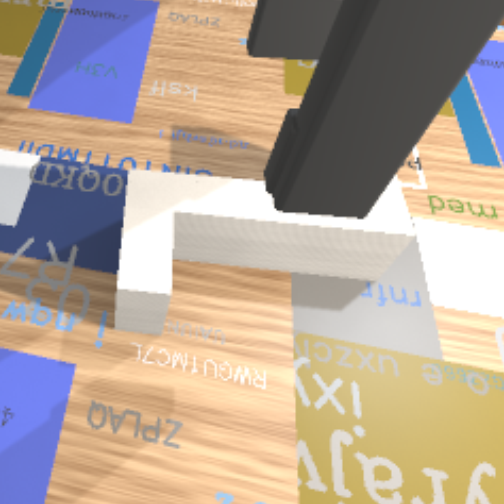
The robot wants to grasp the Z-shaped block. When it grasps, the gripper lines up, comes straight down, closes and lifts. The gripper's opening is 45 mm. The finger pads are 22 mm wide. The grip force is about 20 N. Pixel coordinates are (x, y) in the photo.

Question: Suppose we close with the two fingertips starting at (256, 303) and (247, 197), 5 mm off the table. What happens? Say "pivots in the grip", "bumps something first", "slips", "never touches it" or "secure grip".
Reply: secure grip
